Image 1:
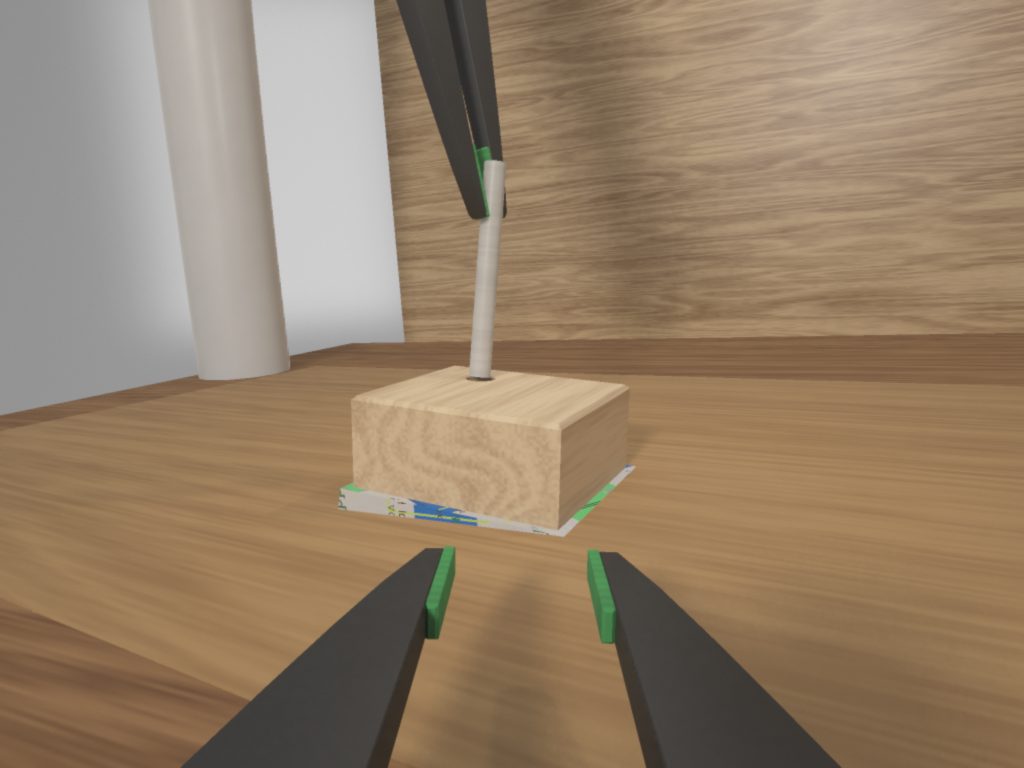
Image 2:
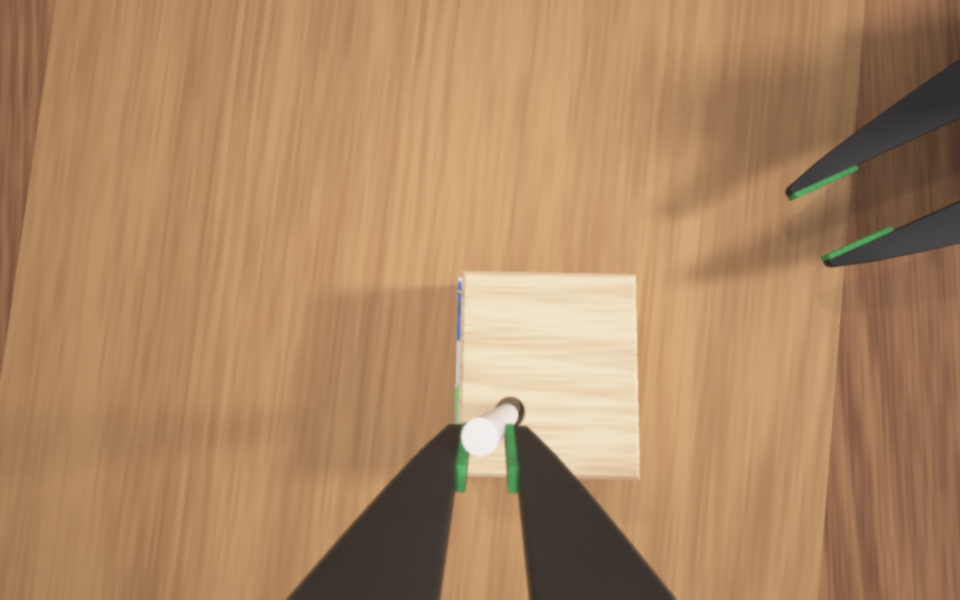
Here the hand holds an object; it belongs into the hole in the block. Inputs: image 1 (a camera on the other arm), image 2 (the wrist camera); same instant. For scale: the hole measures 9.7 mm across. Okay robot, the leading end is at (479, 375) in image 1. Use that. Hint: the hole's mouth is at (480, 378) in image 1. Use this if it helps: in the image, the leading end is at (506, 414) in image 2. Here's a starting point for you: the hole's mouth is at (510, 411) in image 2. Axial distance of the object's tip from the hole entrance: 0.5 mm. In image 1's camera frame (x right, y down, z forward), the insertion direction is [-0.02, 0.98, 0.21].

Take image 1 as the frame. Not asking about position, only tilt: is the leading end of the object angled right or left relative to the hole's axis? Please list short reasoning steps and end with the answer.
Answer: Leading end at (479, 375)
50 mm back along its center line: (490, 226)
If it were straight, that would be at (480, 225)
The difference has a component of 10.0 px right
At about 3.04 px/mm, that's 10.0 / 3.04 = 3.3 mm
Its tail end leans asin(3.3 / 50) = 4° that way, so its leading end points left
Final answer: left

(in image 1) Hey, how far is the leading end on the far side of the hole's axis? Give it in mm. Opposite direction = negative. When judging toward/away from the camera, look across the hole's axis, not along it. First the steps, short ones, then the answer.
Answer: Leading end at (479, 375), hole at (480, 378)
Gap along the axis ≈ 0.5 mm
Pushed straight in, it lands at (479, 377)
Its miss has a component of 0.8 px away from the camera
Scale that way ≈ 0.59 px/mm
Offset = 0.8 / 0.59 = 1.4 mm
Final answer: 1.4

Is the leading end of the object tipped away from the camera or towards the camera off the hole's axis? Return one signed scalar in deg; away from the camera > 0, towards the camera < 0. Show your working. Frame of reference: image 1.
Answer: If it were straight, the object would be seen about 79° from end-on
It's seen about 84° from end-on
Its tail end leans 84 - 79 = 5° away from the camera, so its leading end points towards the camera
Final answer: -5
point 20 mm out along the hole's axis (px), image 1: (481, 319)
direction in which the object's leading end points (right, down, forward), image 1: [-0.08, 0.99, 0.12]
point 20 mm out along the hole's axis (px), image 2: (512, 417)
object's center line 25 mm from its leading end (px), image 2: (500, 420)
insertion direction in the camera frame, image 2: [0.01, 0.13, 0.99]
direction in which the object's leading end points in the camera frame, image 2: [0.12, 0.15, 0.98]
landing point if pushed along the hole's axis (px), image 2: (506, 414)

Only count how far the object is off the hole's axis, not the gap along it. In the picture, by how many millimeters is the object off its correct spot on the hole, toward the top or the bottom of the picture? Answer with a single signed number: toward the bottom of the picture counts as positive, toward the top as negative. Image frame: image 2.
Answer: +0.9 mm

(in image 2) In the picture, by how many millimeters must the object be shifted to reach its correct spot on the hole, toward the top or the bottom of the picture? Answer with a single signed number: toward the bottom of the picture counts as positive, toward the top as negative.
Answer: -0.9 mm

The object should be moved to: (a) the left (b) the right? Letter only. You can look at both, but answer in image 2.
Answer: b
